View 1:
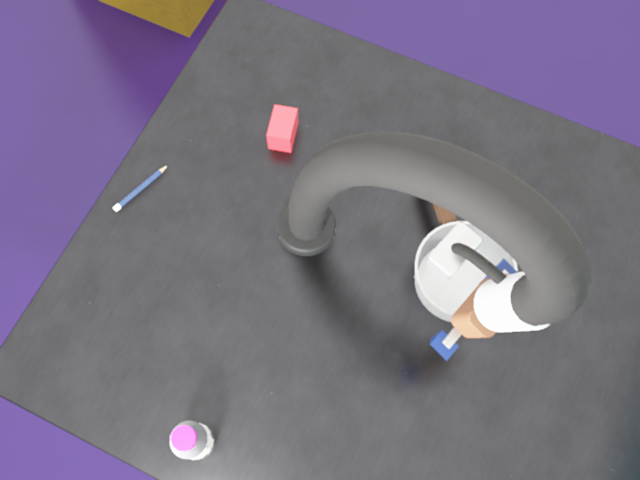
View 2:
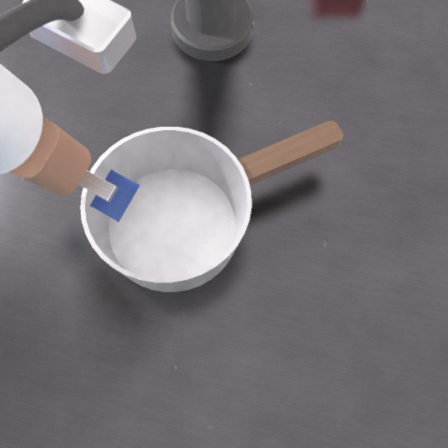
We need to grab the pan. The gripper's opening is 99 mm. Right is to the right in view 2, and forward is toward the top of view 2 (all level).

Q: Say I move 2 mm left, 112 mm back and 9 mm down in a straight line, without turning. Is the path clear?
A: Yes.
